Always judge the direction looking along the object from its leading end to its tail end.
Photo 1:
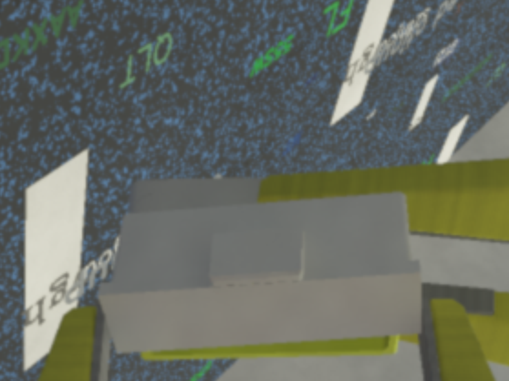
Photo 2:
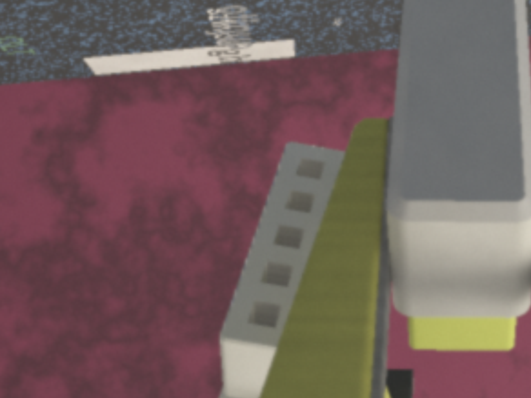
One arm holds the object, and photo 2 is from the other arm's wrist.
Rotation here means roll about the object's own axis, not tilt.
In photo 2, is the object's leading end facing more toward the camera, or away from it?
Toward
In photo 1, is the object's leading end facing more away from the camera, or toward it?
Away
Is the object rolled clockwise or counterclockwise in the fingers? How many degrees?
Clockwise, 6.2 degrees
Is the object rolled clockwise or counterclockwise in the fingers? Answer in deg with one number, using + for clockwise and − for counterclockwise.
6.2
